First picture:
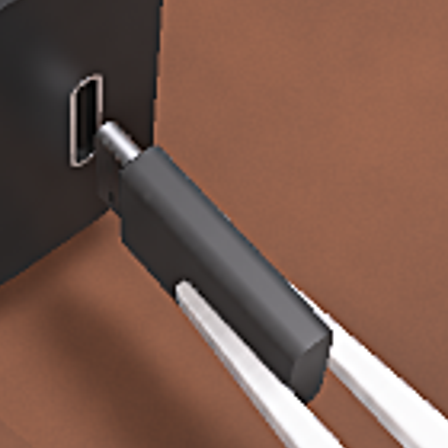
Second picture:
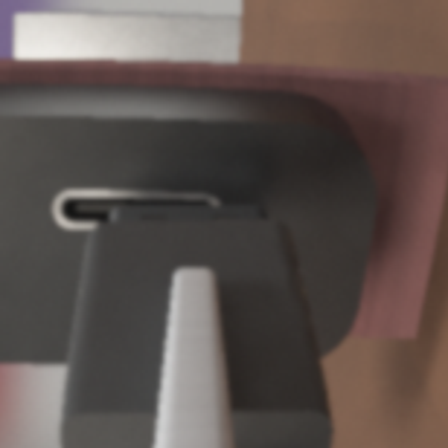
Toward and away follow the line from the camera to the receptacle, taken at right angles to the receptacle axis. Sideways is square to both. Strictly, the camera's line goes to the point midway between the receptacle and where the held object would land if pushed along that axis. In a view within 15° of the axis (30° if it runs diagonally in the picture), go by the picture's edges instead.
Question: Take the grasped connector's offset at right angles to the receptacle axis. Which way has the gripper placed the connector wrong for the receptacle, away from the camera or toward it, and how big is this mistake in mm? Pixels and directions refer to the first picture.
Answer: Away from the camera, 7.1 mm.
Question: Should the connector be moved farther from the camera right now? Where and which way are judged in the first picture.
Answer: No
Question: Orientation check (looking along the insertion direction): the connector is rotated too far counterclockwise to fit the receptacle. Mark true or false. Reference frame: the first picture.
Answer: True
